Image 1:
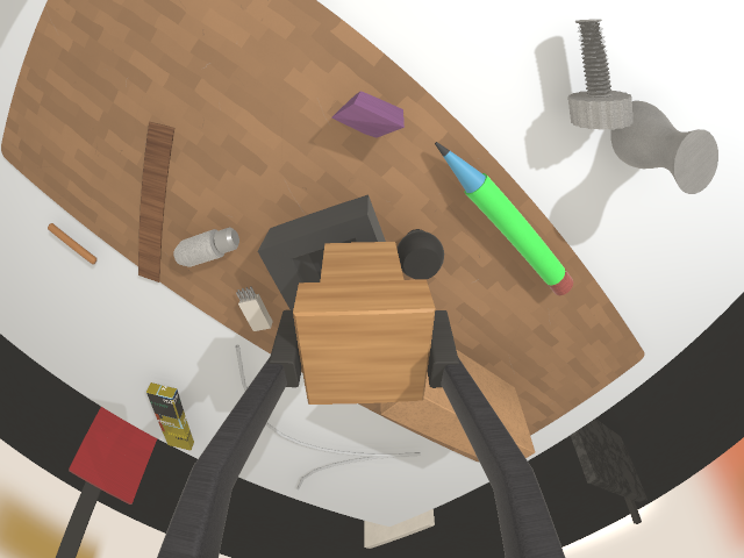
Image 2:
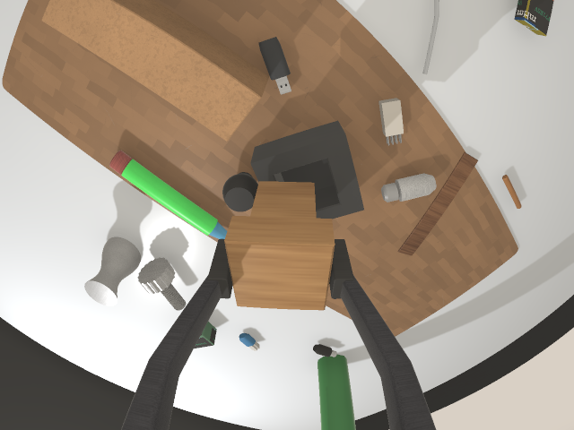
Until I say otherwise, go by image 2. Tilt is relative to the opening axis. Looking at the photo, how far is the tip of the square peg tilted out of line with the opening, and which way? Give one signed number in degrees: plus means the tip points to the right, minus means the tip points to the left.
3°

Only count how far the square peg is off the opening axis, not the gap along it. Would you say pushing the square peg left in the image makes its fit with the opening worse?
Yes

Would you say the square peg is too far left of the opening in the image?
Yes

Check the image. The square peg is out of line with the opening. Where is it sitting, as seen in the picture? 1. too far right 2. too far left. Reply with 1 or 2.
2

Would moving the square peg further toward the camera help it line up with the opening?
Yes

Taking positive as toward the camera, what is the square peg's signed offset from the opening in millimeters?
-6.7 mm

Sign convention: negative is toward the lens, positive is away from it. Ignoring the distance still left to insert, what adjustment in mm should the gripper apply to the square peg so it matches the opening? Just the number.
-6.7

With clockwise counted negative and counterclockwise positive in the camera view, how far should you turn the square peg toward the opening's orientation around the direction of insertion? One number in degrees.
+19°
